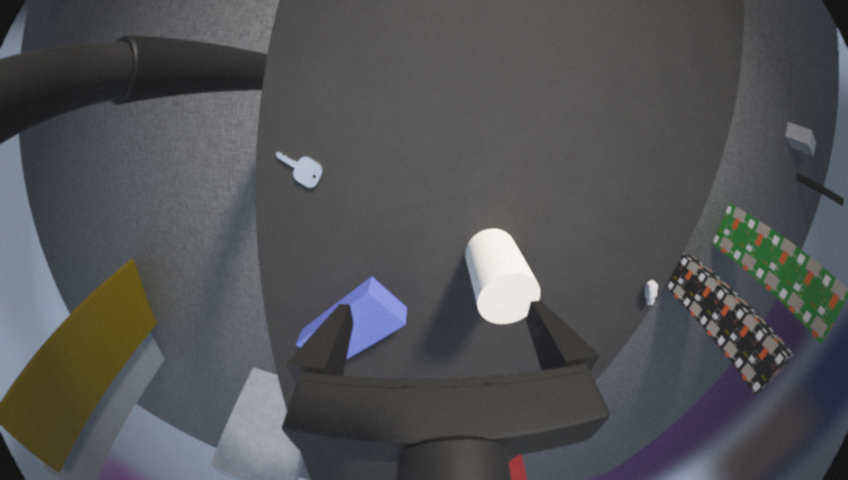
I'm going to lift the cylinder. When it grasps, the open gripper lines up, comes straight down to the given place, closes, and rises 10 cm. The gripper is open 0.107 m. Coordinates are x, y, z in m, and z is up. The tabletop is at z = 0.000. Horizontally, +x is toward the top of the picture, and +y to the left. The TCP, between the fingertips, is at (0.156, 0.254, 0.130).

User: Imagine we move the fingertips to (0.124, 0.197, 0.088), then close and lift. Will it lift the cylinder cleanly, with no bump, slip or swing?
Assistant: No.

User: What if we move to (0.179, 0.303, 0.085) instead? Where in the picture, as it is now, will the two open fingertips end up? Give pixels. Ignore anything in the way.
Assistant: (295, 244) and (445, 242)

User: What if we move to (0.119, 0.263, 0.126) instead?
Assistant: (348, 348) and (502, 346)

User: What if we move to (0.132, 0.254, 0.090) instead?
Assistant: (366, 302) and (507, 300)

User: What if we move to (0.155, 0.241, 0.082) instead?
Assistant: (382, 271) and (524, 269)
